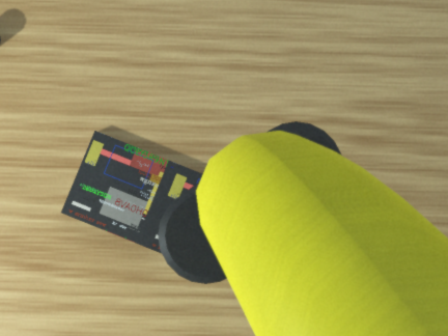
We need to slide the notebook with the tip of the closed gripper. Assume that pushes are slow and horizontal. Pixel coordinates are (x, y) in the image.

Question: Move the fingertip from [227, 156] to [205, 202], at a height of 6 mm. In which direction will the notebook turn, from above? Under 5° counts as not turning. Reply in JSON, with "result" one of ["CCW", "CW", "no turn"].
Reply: {"result": "CW"}

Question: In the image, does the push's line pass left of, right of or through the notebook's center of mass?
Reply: Right of it

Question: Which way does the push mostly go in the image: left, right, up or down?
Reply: down
